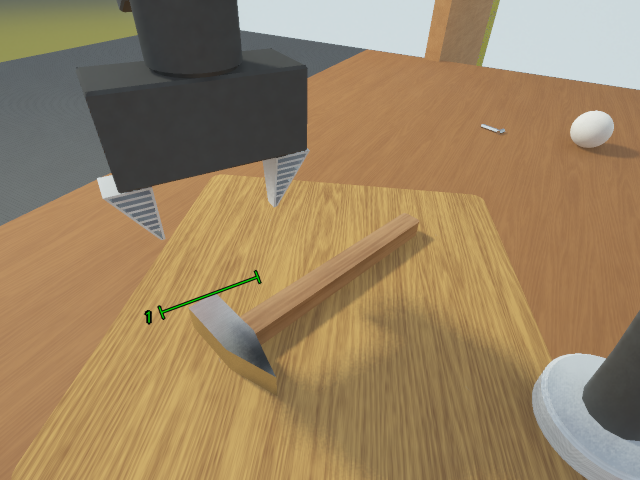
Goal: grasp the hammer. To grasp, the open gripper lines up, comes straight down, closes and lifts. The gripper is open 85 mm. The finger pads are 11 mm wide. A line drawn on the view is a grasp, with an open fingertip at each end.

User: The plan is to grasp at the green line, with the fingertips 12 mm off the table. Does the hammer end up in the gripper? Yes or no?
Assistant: No
